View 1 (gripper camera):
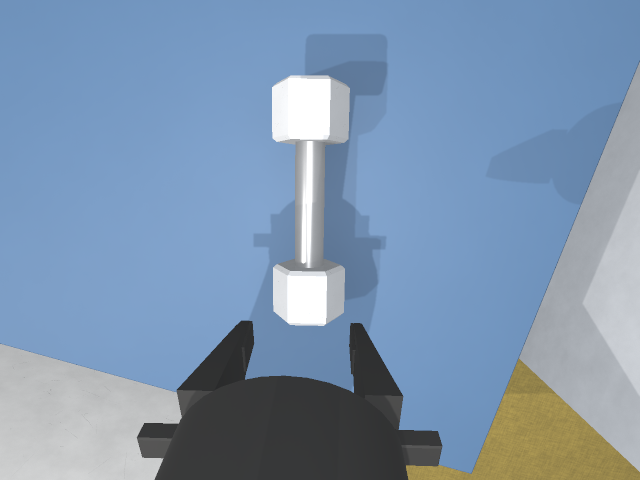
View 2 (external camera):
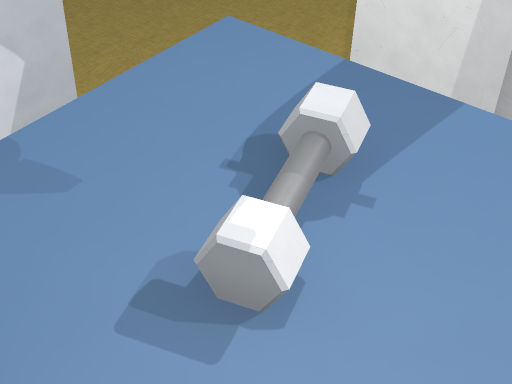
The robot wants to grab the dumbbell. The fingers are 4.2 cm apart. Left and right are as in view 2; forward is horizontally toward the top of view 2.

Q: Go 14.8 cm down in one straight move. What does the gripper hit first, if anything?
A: The dumbbell
